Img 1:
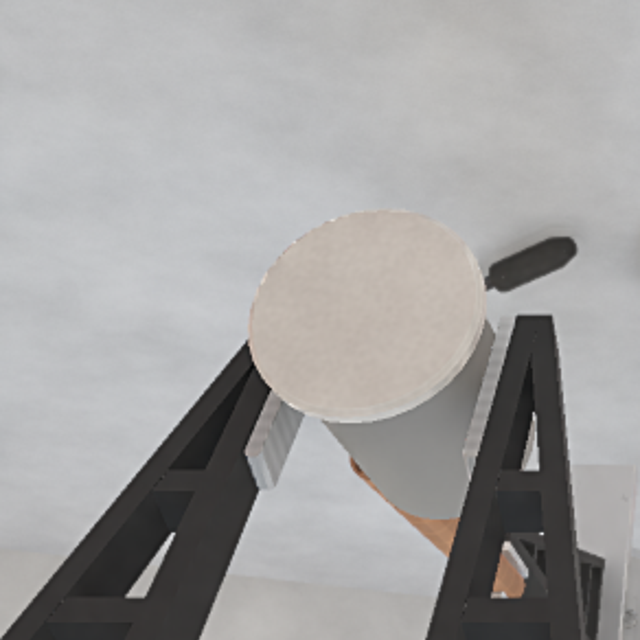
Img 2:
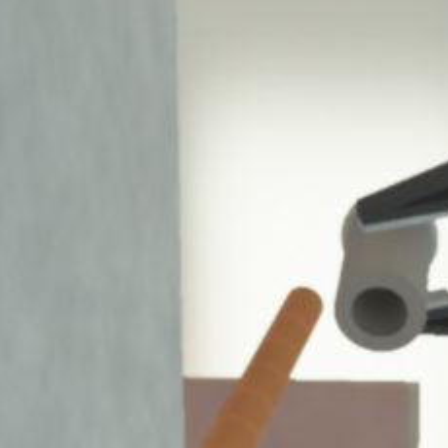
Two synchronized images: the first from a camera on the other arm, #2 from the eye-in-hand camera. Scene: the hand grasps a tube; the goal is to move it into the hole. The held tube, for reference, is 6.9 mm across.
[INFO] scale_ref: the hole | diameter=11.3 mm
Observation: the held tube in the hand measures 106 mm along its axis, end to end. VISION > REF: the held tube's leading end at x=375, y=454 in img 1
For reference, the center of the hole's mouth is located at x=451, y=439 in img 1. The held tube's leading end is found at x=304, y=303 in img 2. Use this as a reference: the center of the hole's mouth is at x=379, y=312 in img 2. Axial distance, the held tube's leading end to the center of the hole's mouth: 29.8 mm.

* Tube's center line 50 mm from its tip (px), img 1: x=450, y=529
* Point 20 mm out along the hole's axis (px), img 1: x=490, y=498
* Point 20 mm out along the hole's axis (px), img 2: x=372, y=365
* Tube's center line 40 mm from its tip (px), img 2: x=241, y=422
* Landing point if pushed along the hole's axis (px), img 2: x=322, y=226
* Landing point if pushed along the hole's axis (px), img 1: x=302, y=361
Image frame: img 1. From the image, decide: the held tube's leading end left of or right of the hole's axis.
Left
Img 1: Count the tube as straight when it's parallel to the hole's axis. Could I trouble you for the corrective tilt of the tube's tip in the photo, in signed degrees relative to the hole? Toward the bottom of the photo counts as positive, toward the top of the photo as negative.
-7°
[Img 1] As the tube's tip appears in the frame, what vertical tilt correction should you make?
Tip tilted up
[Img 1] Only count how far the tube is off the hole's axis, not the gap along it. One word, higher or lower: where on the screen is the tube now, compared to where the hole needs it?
higher
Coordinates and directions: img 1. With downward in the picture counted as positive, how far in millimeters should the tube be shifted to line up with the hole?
+9 mm
